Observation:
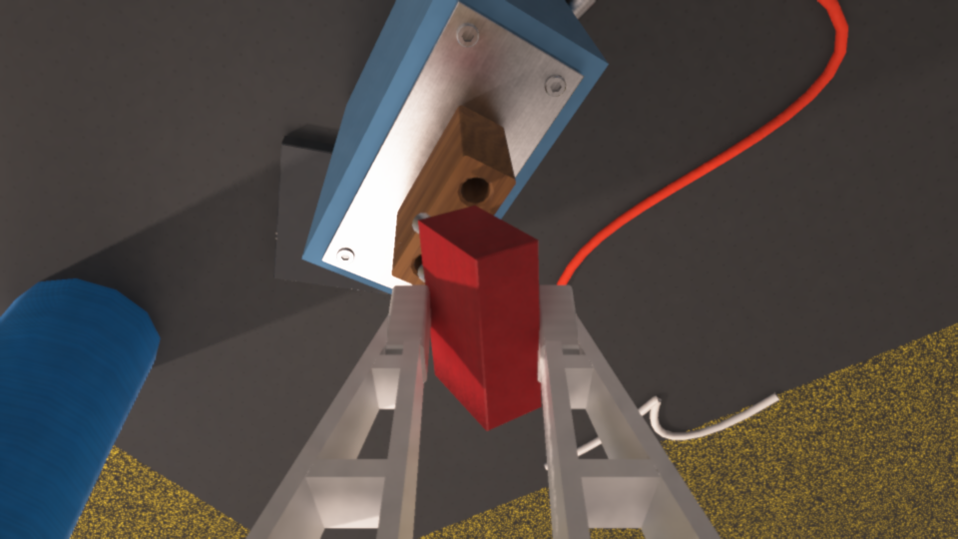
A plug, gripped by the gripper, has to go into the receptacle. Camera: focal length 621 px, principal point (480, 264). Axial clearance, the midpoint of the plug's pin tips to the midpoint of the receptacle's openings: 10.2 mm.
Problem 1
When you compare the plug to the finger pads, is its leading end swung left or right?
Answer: Left
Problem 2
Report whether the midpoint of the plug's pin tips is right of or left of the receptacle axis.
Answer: Left
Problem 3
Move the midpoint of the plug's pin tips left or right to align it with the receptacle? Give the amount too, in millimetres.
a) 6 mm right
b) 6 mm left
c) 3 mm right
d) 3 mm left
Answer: a
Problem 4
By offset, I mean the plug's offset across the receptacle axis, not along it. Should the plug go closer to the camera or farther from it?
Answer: Closer
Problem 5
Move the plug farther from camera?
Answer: No
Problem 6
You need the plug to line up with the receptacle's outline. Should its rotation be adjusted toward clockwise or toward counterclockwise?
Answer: It should be adjusted toward clockwise.
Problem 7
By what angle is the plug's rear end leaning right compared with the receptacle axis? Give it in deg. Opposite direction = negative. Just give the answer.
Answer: 27
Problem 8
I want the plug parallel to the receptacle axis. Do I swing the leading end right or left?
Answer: Right
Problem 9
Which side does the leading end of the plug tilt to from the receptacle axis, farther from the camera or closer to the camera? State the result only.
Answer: Farther
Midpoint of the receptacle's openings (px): (450, 230)
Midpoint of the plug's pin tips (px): (427, 271)
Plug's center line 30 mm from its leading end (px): (495, 326)
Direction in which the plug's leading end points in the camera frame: [-0.51, -0.35, 0.79]
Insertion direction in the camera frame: [-0.06, -0.59, 0.81]
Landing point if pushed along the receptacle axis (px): (427, 246)
